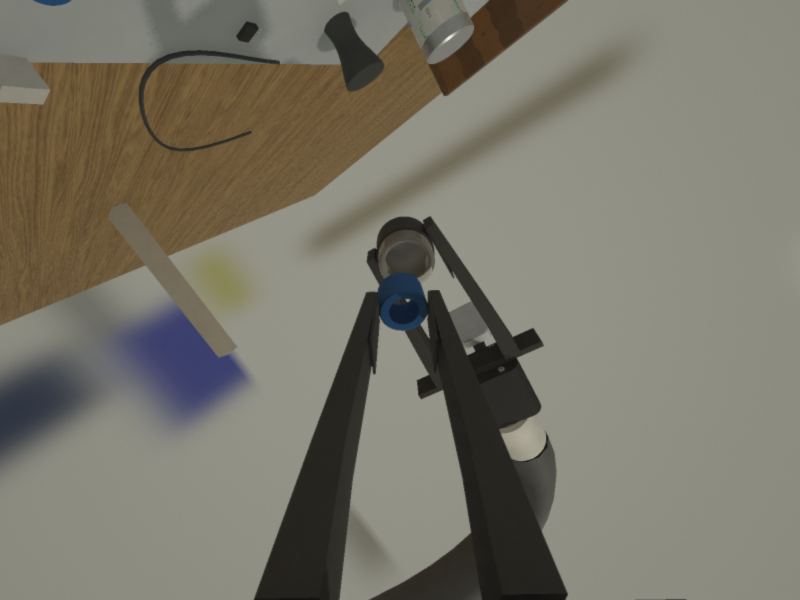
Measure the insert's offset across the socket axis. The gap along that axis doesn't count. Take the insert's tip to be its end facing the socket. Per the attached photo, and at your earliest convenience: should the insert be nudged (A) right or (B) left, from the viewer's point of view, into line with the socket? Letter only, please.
A
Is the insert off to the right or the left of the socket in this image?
The left
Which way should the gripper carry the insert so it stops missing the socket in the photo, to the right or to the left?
It should carry it to the right.
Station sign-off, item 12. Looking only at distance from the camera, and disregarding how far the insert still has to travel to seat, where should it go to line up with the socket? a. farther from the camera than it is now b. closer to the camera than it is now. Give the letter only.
b
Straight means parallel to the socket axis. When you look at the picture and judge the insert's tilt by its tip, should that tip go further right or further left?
The tip should go further right.
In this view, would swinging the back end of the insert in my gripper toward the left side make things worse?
No
